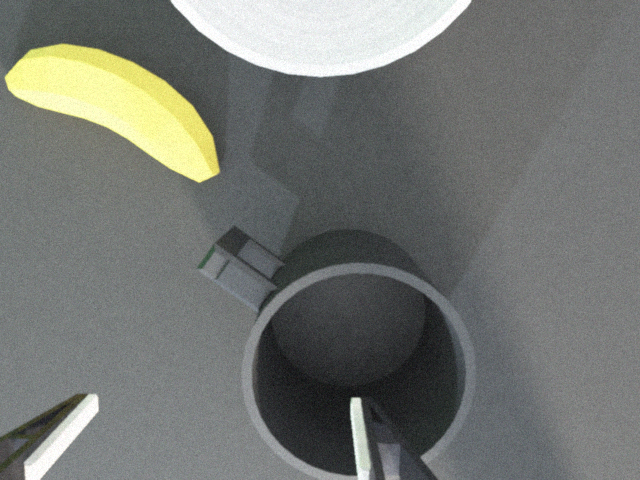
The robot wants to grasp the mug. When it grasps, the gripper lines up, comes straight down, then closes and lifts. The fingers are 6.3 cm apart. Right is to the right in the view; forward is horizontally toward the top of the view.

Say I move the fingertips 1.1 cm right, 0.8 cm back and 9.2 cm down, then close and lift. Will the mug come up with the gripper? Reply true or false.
true
